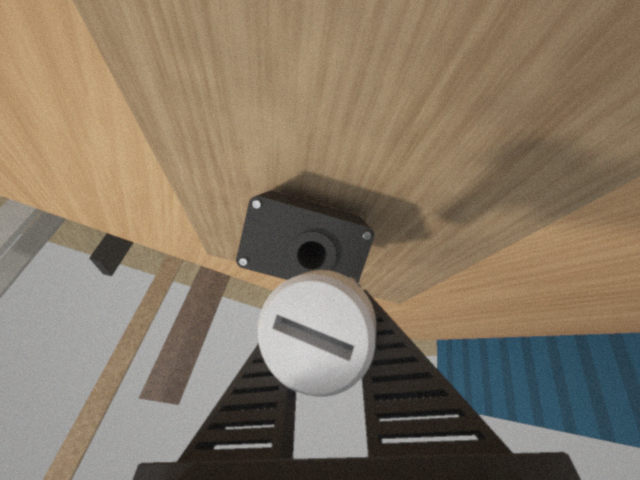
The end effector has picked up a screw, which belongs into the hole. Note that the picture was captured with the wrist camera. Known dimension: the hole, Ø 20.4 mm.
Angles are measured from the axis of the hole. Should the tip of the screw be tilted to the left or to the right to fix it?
The tip should be tilted to the left.
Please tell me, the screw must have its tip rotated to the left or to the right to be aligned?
To the left.
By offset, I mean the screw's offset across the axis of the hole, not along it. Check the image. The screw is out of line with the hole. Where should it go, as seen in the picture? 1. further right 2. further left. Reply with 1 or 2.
2
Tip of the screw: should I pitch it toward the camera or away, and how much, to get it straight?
Toward, 16.8°
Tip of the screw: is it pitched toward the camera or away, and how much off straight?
Away, 16.8°
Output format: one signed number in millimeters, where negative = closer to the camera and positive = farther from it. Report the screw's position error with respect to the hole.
15.9
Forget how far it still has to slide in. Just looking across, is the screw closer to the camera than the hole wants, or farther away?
farther away
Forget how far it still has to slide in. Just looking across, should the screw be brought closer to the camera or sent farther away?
closer
